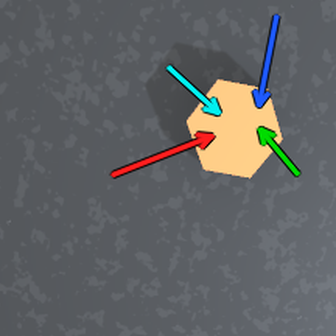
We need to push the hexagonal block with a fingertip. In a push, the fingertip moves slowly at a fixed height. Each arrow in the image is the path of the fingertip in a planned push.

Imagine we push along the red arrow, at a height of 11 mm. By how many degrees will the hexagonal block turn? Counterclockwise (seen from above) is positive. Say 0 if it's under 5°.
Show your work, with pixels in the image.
The push goes from [113, 174] to [211, 136].
In the image, it goes mostly right.
The center of mass is at [233, 128].
The push's line passes through the center of mass.
Pushing right, through the center of mass, slides it with almost no turn.
Answer: 0
